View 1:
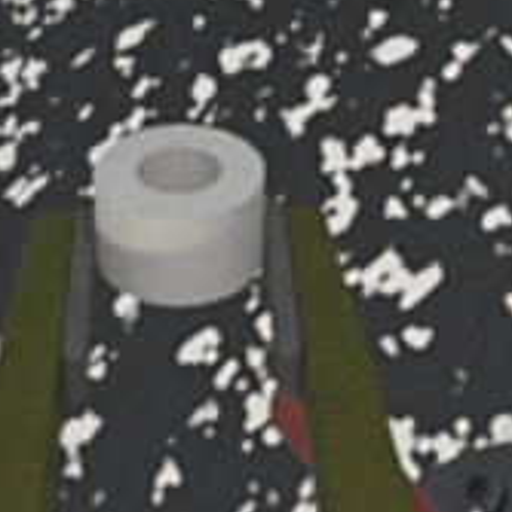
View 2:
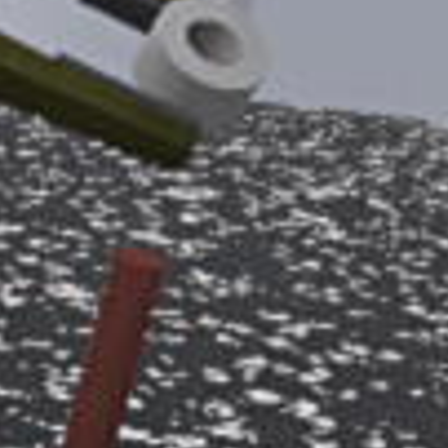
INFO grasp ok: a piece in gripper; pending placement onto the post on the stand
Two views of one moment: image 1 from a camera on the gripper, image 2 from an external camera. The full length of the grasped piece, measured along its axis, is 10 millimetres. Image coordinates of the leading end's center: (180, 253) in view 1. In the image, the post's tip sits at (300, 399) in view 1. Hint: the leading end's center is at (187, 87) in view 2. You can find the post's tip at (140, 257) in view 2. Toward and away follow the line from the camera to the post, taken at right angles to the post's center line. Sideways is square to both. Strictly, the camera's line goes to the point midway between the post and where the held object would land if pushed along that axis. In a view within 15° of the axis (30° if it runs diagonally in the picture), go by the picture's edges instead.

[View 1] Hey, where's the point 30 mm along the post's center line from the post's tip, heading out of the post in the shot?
(159, 228)
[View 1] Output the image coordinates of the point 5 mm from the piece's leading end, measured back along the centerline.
(179, 210)
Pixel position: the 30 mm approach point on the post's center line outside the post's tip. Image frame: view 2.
(195, 58)
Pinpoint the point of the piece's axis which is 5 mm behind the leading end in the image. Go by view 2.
(201, 64)
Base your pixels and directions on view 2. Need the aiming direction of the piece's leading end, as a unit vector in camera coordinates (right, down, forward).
[-0.37, 0.55, 0.75]
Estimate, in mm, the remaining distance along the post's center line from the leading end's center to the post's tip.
25.8 mm
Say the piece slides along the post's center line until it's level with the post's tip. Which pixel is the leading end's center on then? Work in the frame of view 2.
(140, 257)
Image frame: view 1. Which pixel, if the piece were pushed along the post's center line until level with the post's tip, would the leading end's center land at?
(300, 399)
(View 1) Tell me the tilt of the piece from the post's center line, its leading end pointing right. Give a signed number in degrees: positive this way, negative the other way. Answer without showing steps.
-31.9
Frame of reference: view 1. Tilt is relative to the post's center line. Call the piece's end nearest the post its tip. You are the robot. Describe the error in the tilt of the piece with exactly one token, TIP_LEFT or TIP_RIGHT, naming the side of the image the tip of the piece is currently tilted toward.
TIP_LEFT
